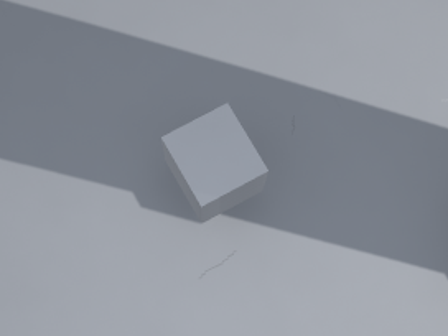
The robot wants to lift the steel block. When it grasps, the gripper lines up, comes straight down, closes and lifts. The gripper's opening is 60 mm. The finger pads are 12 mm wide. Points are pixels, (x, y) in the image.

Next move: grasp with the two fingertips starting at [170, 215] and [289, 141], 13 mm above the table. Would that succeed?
Yes
